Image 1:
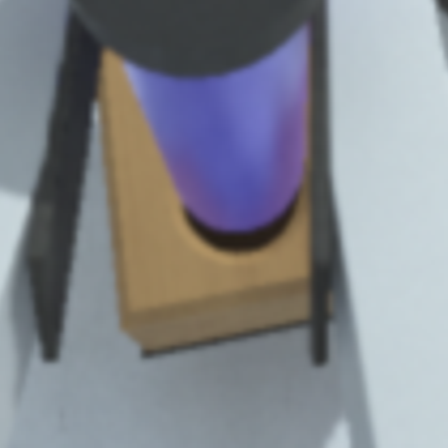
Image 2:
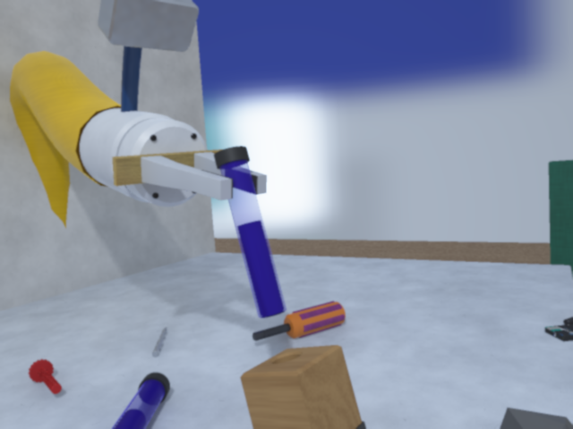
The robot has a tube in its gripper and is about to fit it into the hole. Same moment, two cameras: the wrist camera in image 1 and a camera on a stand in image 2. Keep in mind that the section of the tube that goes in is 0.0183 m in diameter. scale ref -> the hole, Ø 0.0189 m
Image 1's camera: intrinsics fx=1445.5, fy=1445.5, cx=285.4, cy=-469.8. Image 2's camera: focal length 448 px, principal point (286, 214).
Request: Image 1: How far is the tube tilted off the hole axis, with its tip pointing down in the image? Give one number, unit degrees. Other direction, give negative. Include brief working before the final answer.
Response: Tip at (237, 158)
50 mm back along its center line: (222, 75)
If it were straight, that would be at (222, 75)
The difference has a component of 0.0 px down in the image
At about 9.67 px/mm, that's 0.0 / 9.67 = 0.0 mm
Its rear end leans asin(0.0 / 50) = 0° that way
Final answer: 0
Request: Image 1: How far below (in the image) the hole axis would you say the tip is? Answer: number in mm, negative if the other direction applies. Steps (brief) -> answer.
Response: Tip at (237, 158), hole at (238, 185)
Gap along the axis ≈ 27.8 mm
Pushed straight in, it lands at (243, 190)
Its miss has a component of 5.4 px down in the image
Scale that way ≈ 7.09 px/mm
Offset = 5.4 / 7.09 = 0.8 mm
Final answer: 0.8
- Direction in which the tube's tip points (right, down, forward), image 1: [0.00, 0.54, 0.84]
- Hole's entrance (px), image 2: (285, 357)
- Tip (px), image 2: (272, 314)
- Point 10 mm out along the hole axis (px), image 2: (281, 341)
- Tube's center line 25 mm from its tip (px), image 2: (262, 275)
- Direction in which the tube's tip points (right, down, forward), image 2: [0.26, 0.96, -0.07]
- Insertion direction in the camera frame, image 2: [0.26, 0.96, -0.07]
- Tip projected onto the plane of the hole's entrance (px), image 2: (284, 357)
